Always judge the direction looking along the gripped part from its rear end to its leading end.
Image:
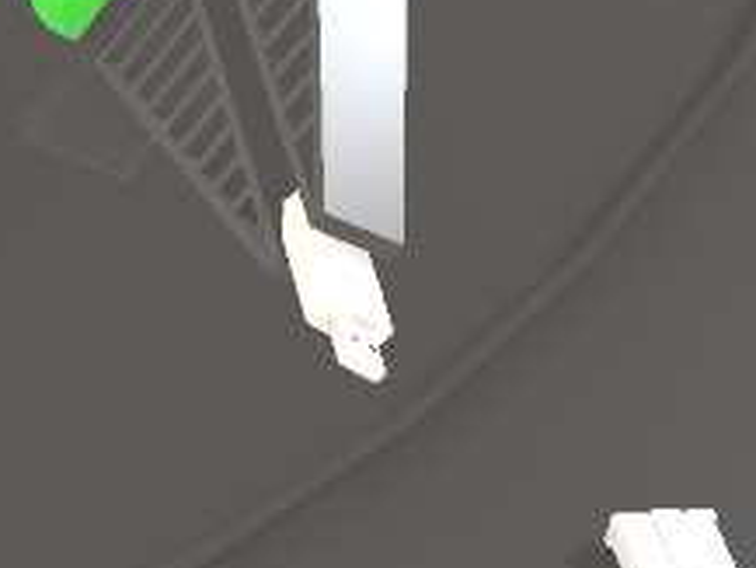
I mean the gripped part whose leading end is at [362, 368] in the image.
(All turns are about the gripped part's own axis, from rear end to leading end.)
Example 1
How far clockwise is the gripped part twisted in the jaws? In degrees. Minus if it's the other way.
-8
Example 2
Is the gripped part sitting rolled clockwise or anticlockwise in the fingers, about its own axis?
anticlockwise
